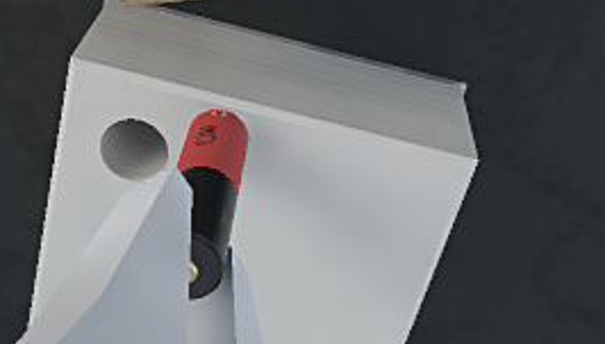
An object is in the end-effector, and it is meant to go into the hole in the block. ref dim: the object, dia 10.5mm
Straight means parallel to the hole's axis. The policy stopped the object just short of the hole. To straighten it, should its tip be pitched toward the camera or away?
Its tip should be pitched toward the camera.

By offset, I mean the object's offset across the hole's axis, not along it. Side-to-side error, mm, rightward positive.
13.2 mm

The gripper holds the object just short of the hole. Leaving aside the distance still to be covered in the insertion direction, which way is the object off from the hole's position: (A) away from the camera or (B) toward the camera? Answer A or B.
B

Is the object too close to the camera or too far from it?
Too close
